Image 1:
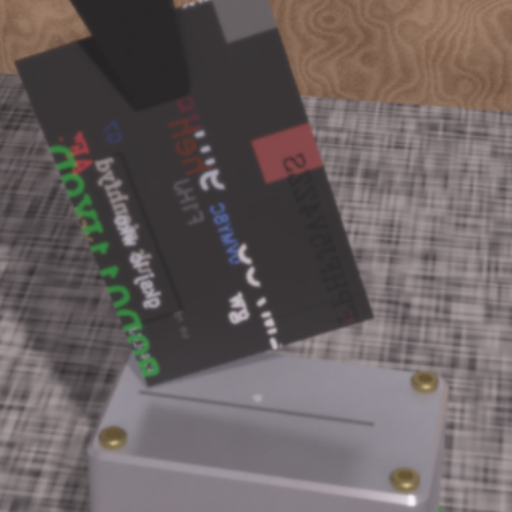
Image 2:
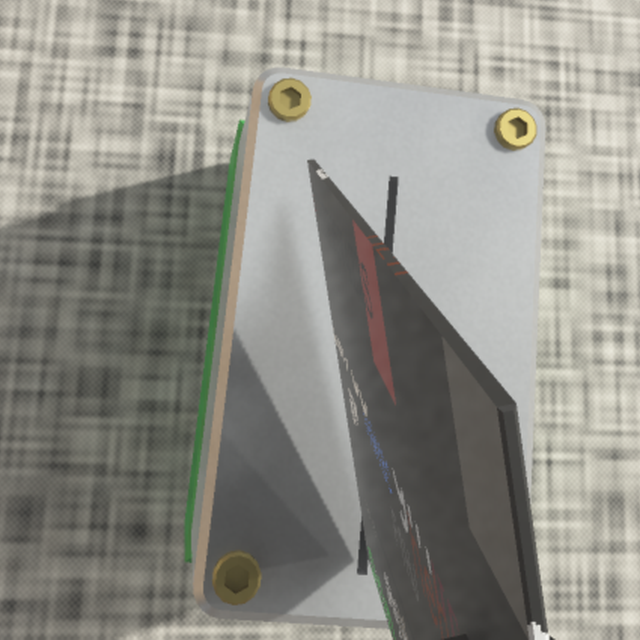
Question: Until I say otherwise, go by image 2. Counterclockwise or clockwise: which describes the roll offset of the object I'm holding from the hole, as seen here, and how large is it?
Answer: Counterclockwise, 16.6°.

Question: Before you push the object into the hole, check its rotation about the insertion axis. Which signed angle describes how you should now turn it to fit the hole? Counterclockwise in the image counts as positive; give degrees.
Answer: -16.6°

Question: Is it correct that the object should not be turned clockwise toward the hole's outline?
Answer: No

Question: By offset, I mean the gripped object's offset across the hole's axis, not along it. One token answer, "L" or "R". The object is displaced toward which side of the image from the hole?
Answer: L

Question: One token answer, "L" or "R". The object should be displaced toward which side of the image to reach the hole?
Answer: R

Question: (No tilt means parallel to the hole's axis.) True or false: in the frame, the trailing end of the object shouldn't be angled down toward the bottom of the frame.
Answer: True

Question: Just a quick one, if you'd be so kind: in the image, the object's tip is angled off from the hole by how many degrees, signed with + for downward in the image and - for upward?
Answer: -18.1°

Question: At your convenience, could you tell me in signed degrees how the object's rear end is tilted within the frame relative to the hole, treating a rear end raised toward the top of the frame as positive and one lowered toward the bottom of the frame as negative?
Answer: -18.1°
